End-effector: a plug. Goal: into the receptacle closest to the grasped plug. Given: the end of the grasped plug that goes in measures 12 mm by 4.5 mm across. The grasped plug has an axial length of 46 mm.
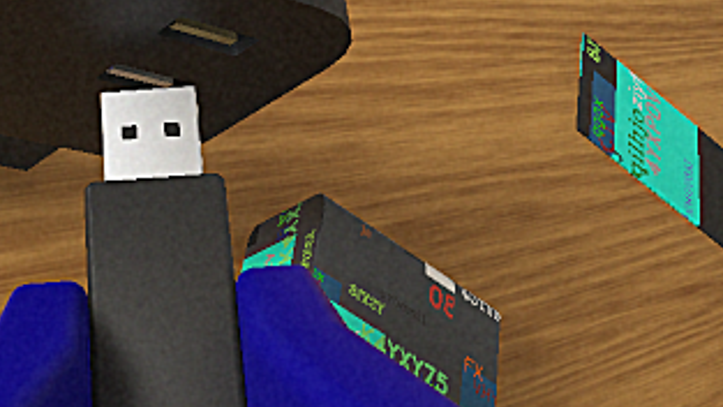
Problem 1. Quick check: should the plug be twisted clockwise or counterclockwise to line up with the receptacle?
clockwise

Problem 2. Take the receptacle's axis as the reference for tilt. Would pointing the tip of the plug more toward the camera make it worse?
Yes

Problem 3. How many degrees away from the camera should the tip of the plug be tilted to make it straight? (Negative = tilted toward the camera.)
2.1°

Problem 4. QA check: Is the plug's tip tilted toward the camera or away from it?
The tip is tilted 2.1° toward the camera.

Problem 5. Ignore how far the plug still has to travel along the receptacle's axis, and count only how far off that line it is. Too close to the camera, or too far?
Too close.
